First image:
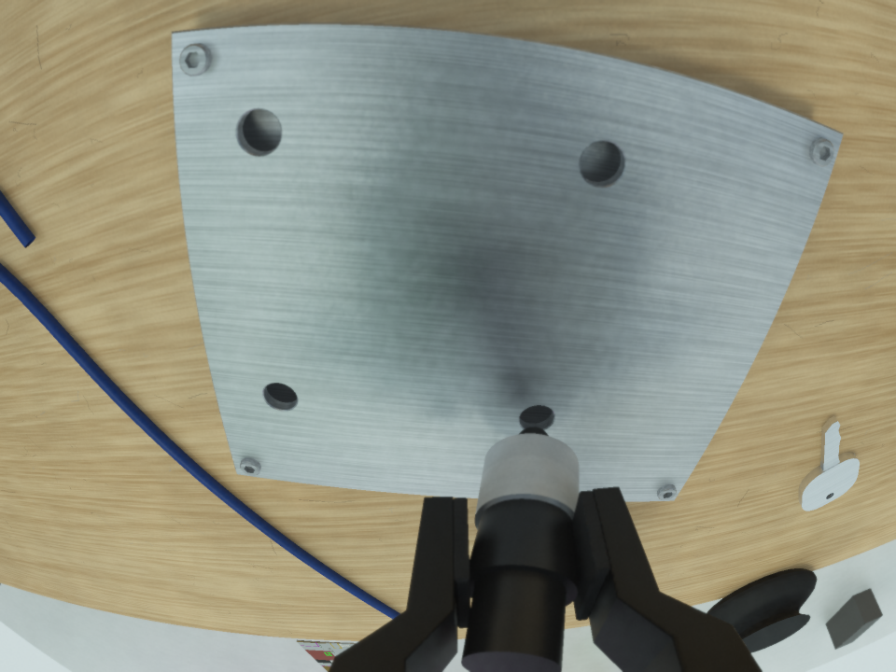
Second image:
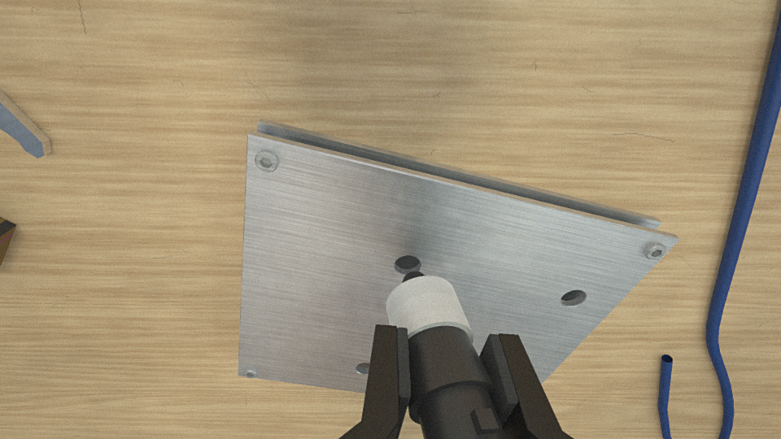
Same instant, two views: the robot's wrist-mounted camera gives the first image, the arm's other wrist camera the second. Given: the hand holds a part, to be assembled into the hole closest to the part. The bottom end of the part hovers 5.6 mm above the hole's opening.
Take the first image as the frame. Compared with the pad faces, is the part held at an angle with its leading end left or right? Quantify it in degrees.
Right, 10°
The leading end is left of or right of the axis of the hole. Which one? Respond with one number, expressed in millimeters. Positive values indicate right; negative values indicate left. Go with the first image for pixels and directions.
-1.5
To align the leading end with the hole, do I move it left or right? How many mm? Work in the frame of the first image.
Right, 1.5 mm
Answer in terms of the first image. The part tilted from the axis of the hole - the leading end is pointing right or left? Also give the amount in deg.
Right, 10°
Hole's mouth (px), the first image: (536, 419)
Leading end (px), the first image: (533, 436)
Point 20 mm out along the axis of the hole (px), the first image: (549, 486)
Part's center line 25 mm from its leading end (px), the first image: (526, 529)
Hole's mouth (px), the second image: (407, 265)
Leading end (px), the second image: (413, 278)
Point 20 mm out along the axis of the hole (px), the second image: (411, 316)
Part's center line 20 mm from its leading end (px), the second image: (430, 333)
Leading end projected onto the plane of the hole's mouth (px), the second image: (412, 265)
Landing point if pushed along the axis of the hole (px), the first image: (530, 419)
